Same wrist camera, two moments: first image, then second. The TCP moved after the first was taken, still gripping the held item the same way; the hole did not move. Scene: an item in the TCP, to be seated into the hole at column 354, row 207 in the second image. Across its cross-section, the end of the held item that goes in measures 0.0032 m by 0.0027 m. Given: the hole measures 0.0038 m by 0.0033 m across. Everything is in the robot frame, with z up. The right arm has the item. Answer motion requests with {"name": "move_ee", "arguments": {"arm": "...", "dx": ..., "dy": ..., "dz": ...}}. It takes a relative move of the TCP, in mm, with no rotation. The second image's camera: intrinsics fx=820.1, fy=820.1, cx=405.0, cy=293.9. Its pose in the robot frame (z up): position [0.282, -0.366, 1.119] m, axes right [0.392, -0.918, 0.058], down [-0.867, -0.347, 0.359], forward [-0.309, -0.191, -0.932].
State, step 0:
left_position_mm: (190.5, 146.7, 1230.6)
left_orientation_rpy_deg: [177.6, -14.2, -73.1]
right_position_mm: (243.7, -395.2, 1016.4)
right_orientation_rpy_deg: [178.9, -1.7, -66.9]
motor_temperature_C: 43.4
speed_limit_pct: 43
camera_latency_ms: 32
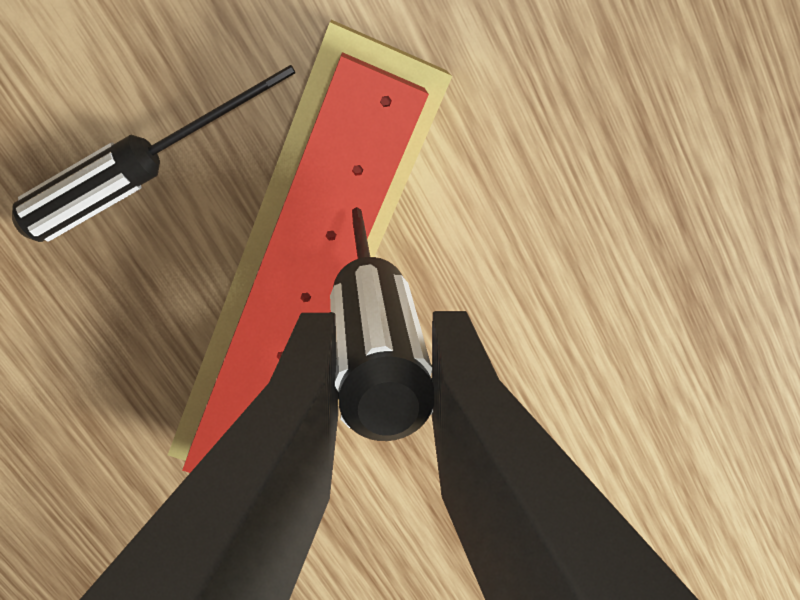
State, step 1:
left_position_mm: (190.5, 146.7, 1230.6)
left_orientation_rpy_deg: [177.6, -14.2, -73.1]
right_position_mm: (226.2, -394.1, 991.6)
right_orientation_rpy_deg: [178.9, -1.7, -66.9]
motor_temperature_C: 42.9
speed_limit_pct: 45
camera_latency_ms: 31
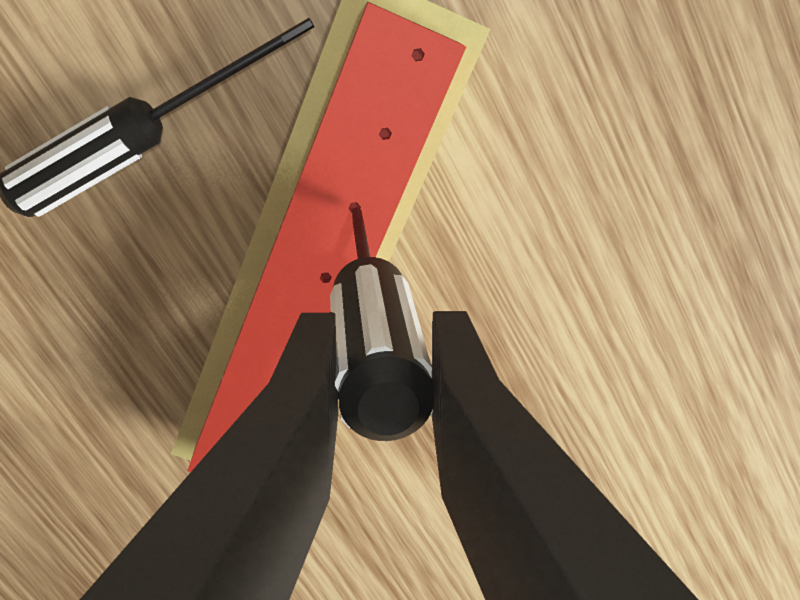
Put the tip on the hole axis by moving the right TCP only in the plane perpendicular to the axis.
{"name": "move_ee", "arguments": {"arm": "right", "dx": 0.0, "dy": 0.6, "dz": 0.0}}
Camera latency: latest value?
31 ms
